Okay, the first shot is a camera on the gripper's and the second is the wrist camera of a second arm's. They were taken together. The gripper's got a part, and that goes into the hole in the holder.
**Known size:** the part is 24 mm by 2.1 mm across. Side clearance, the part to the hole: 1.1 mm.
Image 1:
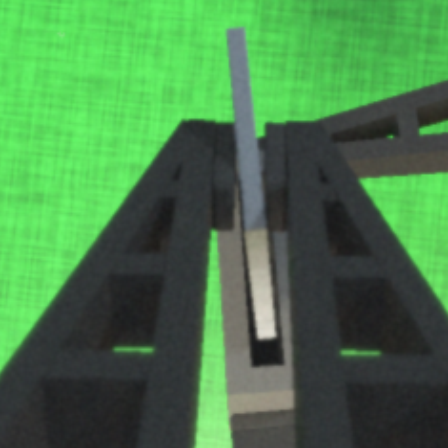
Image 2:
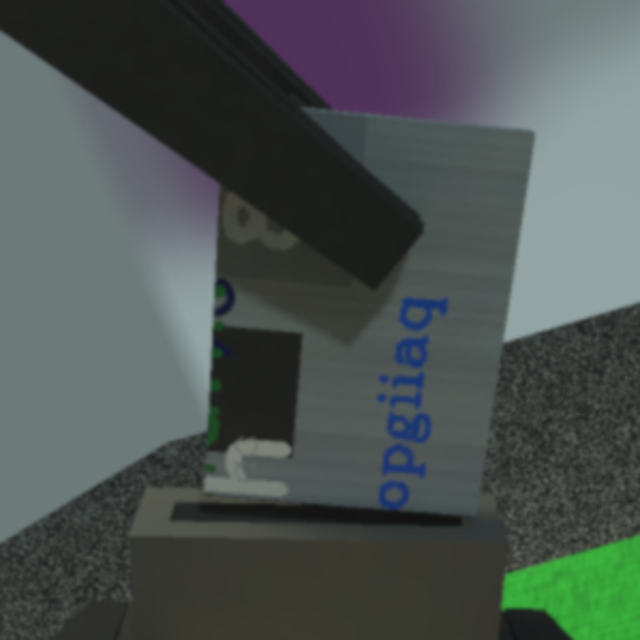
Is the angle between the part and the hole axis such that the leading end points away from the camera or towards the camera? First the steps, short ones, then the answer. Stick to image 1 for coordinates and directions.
If it were straight, the part would be seen about 20° from end-on
It's seen about 23° from end-on
Its tail end leans 23 - 20 = 3° away from the camera, so its leading end points towards the camera
Final answer: Towards
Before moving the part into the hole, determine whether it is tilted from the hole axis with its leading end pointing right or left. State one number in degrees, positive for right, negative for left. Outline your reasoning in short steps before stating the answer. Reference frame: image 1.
Leading end at (257, 248)
30 mm back along its center line: (245, 131)
If it were straight, that would be at (263, 148)
The difference has a component of 19.4 px left
At about 9.71 px/mm, that's 19.4 / 9.71 = 2.0 mm
Its tail end leans asin(2.0 / 30) = 4° that way, so its leading end points right
Final answer: 4
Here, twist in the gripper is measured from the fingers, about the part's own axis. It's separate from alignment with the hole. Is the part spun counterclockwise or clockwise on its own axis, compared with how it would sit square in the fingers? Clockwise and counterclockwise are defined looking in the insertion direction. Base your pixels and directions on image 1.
Counterclockwise
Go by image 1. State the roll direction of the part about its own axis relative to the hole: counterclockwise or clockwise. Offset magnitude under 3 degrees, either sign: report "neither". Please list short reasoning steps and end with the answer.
Across its leading end, its midline runs from (249, 249) to (265, 247)
Matched to the hole, that would run from (249, 248) to (265, 247)
So it's rolled about 1° counterclockwise
Final answer: neither
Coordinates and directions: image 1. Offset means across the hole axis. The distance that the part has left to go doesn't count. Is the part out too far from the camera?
Yes
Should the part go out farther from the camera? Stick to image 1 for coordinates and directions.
No
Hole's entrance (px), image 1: (259, 264)
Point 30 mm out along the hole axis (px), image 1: (266, 169)
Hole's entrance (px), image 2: (319, 514)
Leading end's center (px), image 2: (340, 503)
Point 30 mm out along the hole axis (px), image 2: (325, 157)
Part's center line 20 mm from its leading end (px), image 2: (364, 273)
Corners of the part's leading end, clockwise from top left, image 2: (206, 488), (472, 509), (475, 518), (204, 496)
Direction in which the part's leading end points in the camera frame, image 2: [-0.09, 0.91, 0.41]
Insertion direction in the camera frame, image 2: [-0.02, 0.89, 0.46]
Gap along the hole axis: 1.0 mm
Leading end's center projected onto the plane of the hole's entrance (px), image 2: (340, 513)
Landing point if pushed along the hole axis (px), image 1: (257, 250)
